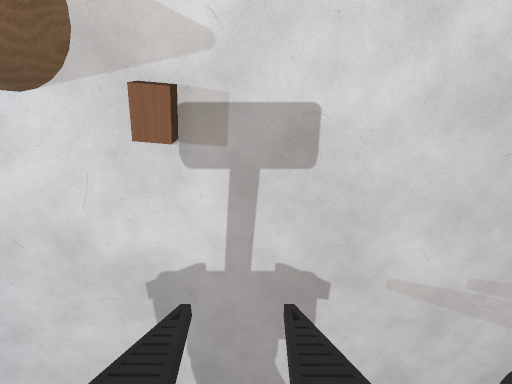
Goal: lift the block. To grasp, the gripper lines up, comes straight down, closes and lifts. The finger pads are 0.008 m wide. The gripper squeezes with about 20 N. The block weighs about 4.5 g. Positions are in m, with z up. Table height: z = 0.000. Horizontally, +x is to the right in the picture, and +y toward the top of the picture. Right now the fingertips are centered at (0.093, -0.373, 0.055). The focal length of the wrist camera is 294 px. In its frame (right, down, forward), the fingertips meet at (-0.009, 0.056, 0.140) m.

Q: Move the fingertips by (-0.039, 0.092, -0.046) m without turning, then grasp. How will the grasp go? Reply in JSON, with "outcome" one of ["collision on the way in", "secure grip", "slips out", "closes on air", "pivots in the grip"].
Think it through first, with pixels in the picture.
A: Open fingertips: (115, 96) and (204, 96)
Their height above the table: 0.009 m
Way in: clear.
The fingers overlap it by 0.004 m from their tips.
Width at the pads: 0.020 m
Once gripped, the pads press on it about 5° from head-on.
Weight: about 4.5 g
Center of mass: (154, 112), 0.008 m horizontally from the middle of where it's gripped
The pads can hold that.
Answer: {"outcome": "secure grip"}

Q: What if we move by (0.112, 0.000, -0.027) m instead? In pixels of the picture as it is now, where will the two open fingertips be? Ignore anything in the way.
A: (401, 274) and (481, 274)

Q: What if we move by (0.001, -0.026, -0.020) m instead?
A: (203, 317) and (280, 317)

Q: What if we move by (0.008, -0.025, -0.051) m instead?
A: (222, 278) and (288, 279)

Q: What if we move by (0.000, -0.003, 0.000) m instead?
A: (191, 313) and (283, 314)
